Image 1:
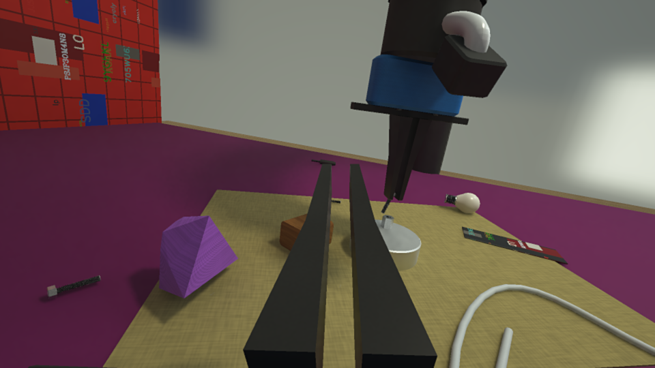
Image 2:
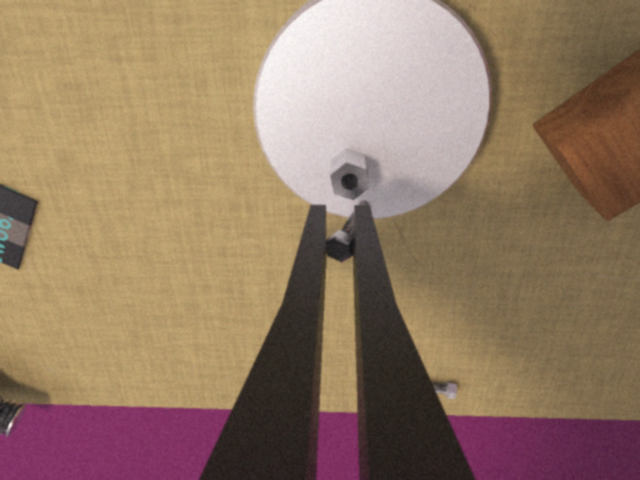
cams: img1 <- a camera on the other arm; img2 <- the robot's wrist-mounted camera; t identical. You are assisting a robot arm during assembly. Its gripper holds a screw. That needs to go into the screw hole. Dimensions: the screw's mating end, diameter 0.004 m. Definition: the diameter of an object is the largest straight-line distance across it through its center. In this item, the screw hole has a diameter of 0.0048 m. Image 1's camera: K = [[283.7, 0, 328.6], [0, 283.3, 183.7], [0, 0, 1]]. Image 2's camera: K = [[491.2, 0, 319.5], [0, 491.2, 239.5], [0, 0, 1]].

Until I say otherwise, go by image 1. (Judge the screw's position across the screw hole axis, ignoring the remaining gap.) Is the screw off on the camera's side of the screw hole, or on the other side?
the other side
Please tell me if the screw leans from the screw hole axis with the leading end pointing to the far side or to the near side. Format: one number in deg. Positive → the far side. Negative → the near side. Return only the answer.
-7.9
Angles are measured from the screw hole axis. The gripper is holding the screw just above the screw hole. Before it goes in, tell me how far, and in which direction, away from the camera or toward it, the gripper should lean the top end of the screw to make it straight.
7.9 degrees, toward the camera
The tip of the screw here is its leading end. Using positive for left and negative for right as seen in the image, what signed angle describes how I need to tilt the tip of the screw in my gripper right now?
-15.5°
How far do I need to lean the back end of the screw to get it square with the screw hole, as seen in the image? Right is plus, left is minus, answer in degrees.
-15.5°
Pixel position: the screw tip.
x=382, y=212
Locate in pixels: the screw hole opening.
x=388, y=217
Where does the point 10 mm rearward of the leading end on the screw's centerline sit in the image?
x=387, y=203
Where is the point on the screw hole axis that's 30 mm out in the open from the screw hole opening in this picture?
x=394, y=187
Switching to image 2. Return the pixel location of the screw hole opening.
x=349, y=181
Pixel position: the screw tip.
x=364, y=206
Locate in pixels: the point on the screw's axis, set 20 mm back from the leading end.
x=342, y=242
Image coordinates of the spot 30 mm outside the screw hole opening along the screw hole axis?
x=351, y=238
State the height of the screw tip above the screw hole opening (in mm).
2 mm
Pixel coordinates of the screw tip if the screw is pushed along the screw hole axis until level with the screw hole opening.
x=364, y=203
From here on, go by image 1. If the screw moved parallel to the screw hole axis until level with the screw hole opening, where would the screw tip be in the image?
x=382, y=214
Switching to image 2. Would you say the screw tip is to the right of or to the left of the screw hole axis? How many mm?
Right, 4 mm
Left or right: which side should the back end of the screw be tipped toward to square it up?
Right
